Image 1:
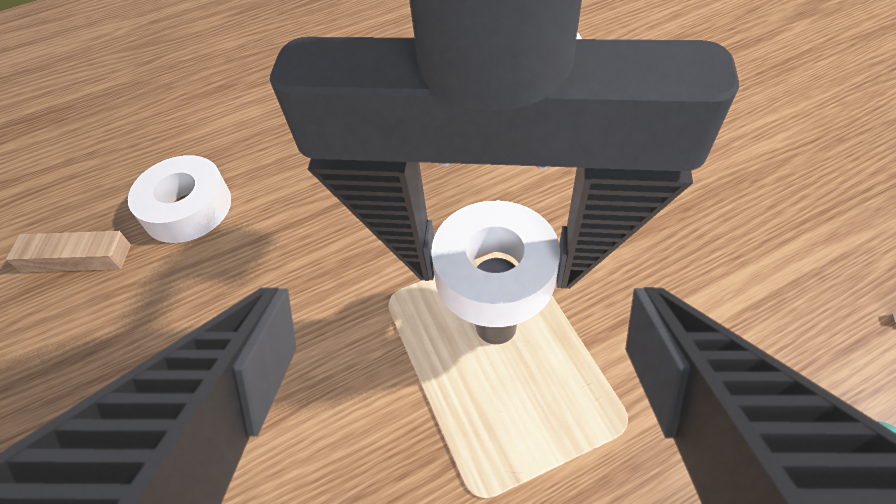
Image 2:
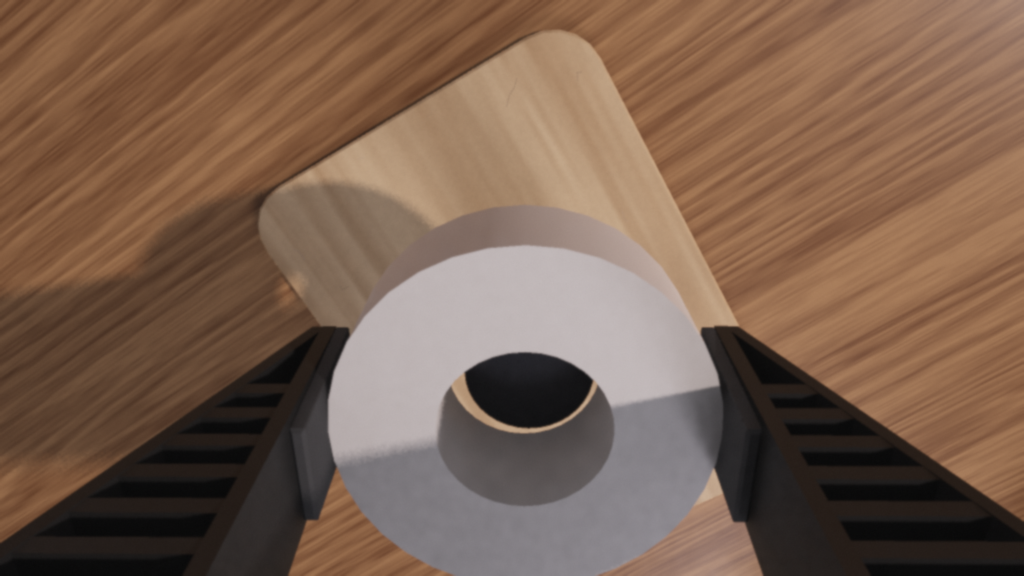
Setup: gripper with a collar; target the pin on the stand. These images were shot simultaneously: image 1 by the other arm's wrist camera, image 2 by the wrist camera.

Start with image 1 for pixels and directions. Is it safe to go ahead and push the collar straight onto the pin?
Yes. It's lined up and straight, so guide it straight on.
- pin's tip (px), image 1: (496, 276)
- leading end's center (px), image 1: (494, 274)
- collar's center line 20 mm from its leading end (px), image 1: (495, 249)
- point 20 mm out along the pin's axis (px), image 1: (496, 252)
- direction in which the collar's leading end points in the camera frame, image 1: [0.06, 0.59, 0.81]
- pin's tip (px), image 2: (529, 372)
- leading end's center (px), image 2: (524, 367)
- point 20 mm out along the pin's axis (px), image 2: (530, 435)
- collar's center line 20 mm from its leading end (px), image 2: (524, 429)
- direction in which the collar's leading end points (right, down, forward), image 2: [0.01, -0.36, 0.93]
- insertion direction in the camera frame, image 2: [0.02, -0.36, 0.93]
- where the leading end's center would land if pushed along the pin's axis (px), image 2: (524, 366)
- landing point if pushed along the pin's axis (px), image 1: (494, 274)
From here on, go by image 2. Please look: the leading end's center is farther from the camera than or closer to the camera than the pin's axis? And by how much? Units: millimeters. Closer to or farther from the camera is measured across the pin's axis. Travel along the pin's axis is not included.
closer, 1.2 mm
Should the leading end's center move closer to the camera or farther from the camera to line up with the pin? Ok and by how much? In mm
farther, 1.2 mm
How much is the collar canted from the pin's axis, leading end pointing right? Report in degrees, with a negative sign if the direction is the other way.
0
